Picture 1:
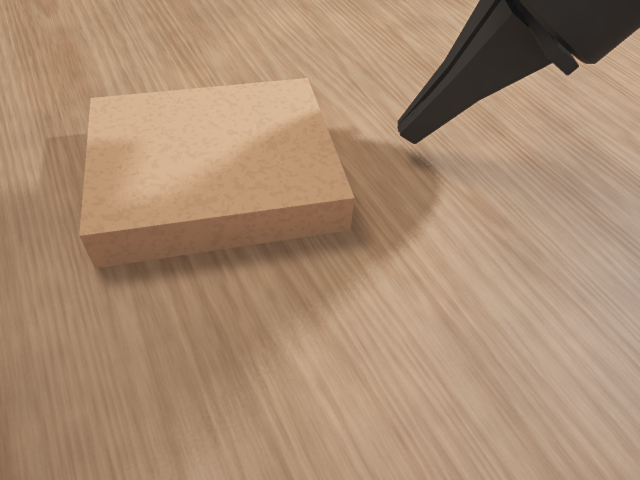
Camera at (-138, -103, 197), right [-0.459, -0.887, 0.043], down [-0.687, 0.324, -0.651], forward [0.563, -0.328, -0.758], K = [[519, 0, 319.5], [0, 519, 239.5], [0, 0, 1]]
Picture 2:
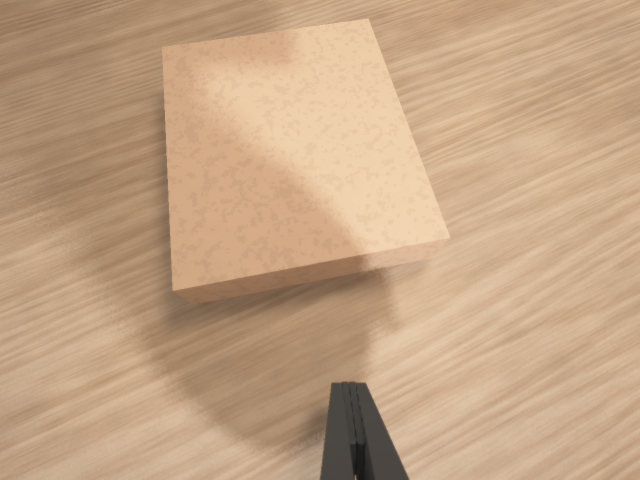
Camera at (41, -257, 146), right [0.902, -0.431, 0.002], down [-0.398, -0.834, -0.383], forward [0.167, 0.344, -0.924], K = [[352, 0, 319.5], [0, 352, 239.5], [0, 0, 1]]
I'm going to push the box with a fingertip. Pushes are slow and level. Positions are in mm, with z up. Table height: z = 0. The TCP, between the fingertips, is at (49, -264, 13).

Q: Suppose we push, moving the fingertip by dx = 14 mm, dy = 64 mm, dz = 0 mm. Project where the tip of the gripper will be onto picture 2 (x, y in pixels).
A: (307, 227)

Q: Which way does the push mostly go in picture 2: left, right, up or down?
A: up

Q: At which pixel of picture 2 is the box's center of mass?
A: (290, 147)

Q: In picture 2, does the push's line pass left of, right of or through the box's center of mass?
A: Through it

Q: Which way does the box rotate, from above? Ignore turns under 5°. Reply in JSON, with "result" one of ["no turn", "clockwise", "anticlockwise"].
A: {"result": "no turn"}

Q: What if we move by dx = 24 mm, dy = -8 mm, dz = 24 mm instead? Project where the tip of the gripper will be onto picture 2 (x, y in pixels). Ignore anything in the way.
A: (440, 386)

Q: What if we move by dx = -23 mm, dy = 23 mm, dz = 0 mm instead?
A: (260, 364)

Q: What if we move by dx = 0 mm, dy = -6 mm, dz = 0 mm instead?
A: (355, 413)
